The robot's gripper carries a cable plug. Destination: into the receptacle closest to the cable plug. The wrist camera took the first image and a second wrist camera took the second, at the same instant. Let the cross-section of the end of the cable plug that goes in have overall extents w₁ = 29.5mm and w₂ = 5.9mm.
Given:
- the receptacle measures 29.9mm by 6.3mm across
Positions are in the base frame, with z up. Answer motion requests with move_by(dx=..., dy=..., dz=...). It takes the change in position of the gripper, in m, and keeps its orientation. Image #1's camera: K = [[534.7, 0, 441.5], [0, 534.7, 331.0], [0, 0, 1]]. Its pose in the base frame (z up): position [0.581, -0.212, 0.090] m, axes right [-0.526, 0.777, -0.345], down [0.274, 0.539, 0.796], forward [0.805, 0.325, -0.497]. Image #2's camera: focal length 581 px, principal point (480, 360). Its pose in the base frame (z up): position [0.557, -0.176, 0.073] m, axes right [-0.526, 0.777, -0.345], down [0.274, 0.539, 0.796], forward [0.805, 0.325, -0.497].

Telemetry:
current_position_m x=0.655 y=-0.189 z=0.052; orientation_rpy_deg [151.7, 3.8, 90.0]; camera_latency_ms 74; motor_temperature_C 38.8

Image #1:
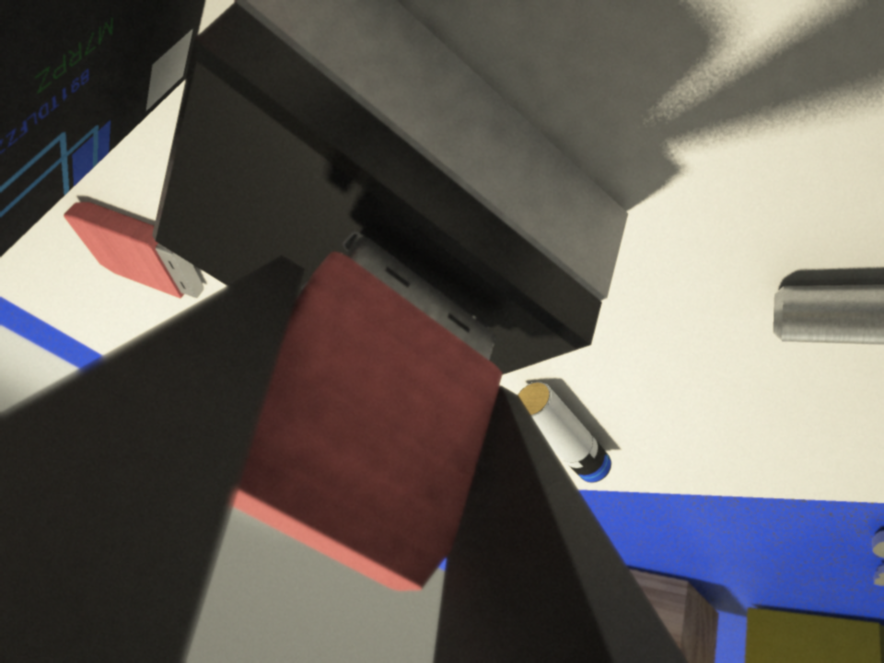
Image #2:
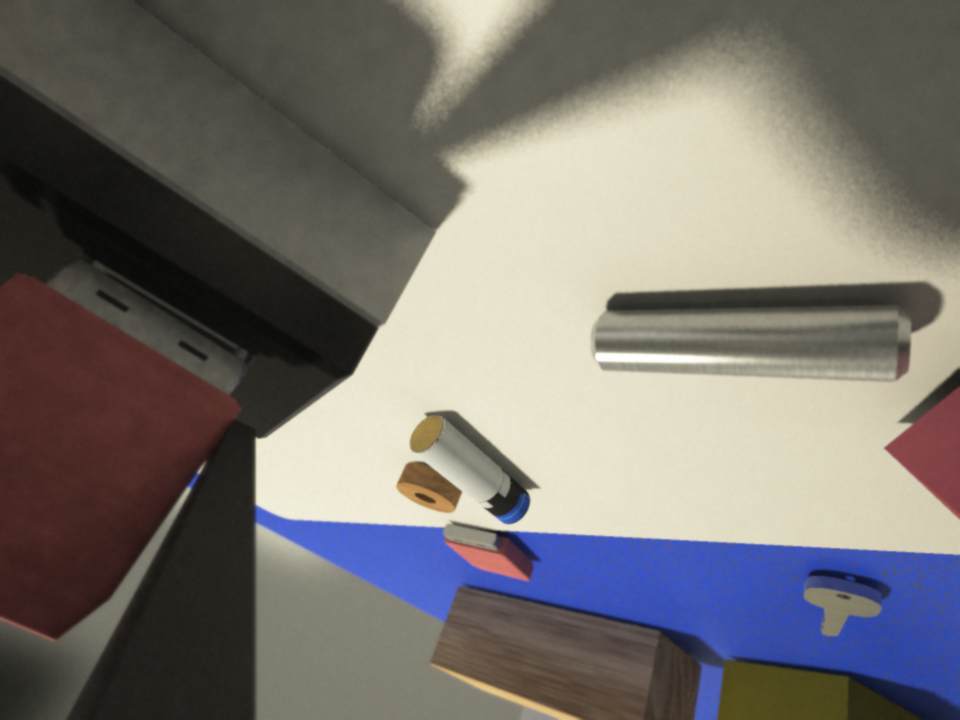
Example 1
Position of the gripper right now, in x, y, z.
x=0.655 y=-0.189 z=0.052

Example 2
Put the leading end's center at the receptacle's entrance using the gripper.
move_by(dx=0.004, dy=0.000, dz=-0.003)
